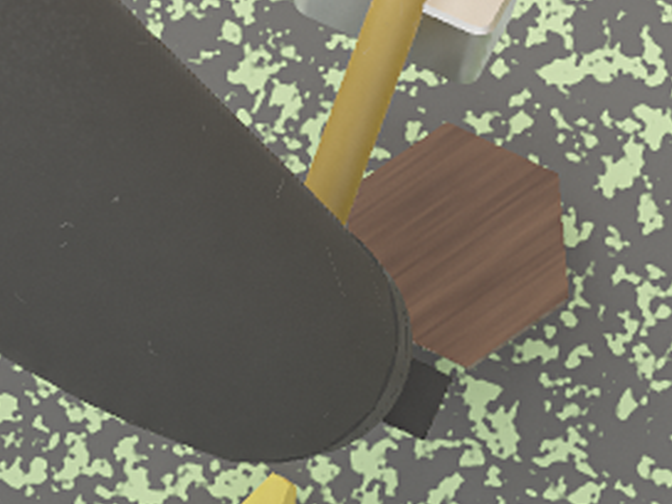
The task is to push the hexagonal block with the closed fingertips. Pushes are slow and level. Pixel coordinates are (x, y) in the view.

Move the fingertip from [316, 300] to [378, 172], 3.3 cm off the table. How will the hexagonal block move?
It slides, and turns clockwise by about 25° (seen from above).

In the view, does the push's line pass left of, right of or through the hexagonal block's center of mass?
Left of it

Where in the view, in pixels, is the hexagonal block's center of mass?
[458, 248]

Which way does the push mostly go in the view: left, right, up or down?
up
